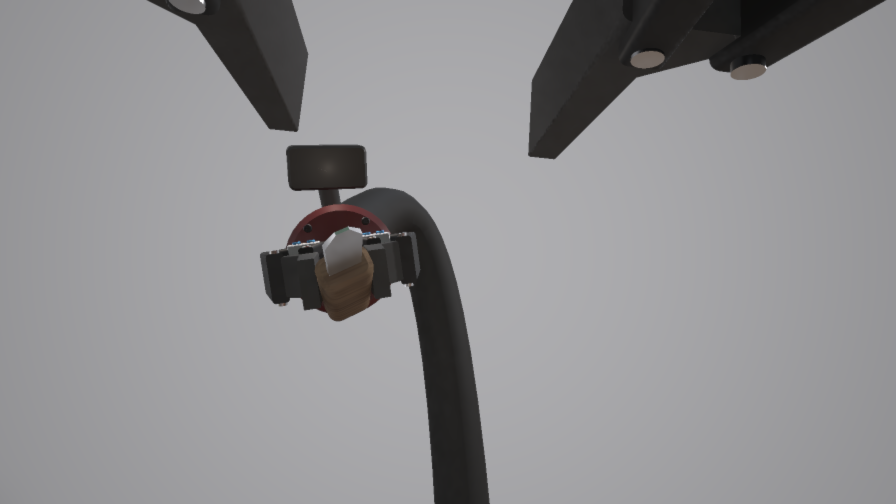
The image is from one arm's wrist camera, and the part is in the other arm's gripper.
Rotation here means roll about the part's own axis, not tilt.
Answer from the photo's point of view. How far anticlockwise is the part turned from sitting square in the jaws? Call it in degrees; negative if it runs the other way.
+17
